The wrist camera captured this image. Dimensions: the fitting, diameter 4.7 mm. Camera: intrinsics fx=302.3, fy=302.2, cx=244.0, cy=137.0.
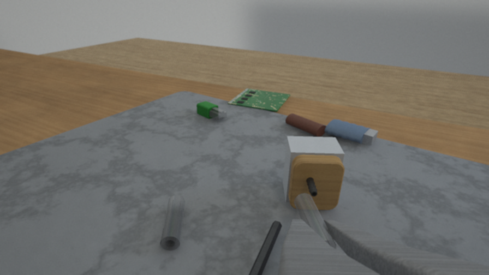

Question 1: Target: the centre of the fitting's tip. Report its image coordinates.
(314, 194)
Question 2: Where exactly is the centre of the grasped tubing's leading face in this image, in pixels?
(302, 200)
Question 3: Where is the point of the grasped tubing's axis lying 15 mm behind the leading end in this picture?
(311, 217)
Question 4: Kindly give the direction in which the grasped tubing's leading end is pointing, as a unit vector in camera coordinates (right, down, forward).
[-0.13, -0.45, 0.89]
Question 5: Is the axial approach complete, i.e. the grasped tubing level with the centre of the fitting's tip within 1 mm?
yes
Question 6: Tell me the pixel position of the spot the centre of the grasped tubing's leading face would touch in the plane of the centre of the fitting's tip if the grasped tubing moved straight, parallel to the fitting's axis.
(302, 199)
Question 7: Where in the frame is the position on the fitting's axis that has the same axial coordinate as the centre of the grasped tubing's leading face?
(314, 194)
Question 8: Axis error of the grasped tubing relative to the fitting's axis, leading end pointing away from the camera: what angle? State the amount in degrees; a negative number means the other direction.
-3
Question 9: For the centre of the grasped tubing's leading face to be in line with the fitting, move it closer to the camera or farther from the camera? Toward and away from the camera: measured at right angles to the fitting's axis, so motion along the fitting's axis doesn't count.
closer
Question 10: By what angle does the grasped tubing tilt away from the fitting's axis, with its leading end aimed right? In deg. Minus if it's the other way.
-8
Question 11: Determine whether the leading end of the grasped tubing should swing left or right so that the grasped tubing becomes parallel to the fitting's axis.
right
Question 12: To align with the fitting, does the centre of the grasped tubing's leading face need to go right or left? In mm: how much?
7.1 mm right
